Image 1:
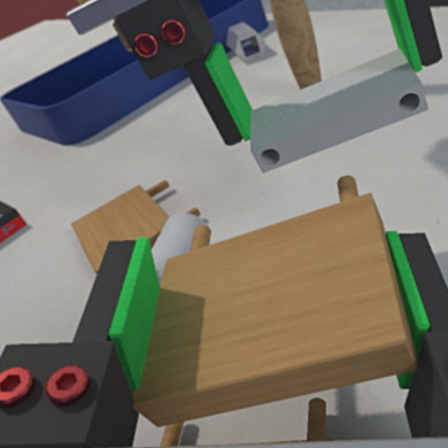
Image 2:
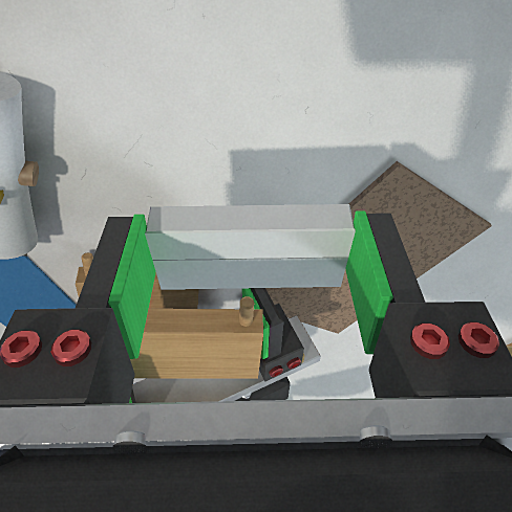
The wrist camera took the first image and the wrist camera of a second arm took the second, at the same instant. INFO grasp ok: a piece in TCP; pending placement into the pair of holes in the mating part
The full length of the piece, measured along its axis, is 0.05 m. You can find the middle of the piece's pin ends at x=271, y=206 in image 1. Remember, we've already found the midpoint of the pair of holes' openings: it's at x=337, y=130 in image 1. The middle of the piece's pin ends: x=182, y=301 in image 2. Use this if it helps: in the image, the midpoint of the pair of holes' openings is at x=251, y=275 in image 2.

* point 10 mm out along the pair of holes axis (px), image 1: x=342, y=150
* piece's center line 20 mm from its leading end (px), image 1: x=270, y=264
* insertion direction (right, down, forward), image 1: [-0.03, -0.62, 0.78]
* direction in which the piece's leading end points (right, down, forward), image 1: [0.01, -0.64, 0.77]
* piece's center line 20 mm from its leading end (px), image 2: x=187, y=331
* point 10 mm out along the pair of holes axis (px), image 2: x=251, y=294
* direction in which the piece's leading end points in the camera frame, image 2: [0.05, -0.69, -0.72]
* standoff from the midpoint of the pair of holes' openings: 18.1 mm
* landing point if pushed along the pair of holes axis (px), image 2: x=174, y=267
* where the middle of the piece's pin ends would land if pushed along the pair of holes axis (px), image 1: x=269, y=166
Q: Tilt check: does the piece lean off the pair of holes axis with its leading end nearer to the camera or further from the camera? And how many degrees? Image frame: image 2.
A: 0 deg
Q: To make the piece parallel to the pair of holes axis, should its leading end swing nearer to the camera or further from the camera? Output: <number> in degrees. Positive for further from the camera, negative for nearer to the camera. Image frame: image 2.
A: 0
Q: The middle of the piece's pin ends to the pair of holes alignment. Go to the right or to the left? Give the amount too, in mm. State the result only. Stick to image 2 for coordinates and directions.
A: 20.5 mm right
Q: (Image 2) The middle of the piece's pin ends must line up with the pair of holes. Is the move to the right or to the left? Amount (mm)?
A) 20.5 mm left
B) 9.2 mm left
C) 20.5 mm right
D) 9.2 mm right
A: C
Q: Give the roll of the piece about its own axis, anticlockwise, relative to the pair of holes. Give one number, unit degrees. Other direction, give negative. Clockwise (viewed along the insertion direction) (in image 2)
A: 0
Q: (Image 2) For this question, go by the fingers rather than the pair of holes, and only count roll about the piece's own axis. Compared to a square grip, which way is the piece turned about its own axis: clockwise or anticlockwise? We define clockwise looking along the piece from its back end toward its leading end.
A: anticlockwise
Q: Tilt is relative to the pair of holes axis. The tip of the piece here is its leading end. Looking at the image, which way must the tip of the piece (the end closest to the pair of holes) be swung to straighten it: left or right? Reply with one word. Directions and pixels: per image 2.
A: left
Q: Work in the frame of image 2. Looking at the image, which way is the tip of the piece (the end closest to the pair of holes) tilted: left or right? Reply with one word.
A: right
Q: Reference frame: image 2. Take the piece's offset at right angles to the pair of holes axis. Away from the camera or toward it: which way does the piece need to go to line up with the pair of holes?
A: toward
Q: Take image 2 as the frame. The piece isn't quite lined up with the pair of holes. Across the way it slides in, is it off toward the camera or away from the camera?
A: away
